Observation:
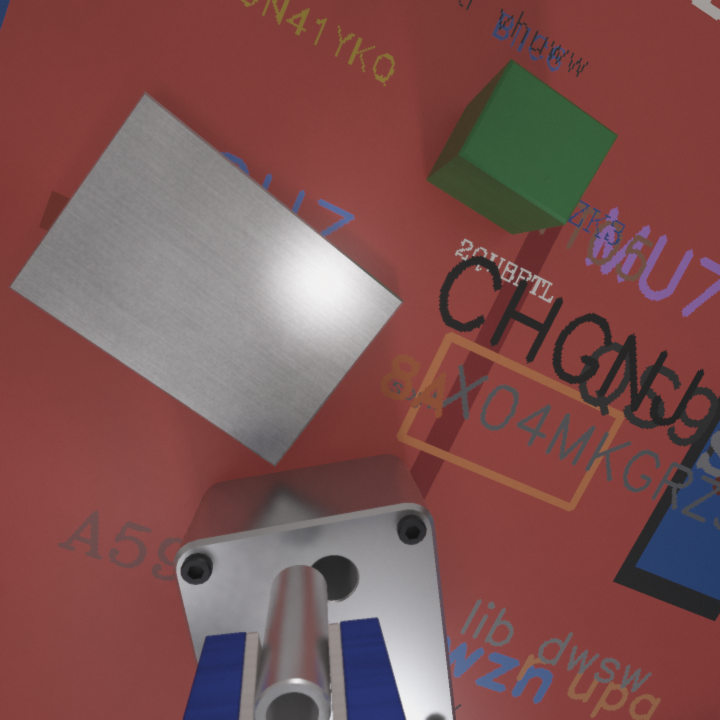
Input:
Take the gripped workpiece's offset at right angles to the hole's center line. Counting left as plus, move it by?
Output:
-6.8 mm
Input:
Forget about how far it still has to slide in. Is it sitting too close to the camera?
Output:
Yes
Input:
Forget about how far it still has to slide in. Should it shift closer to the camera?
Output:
No
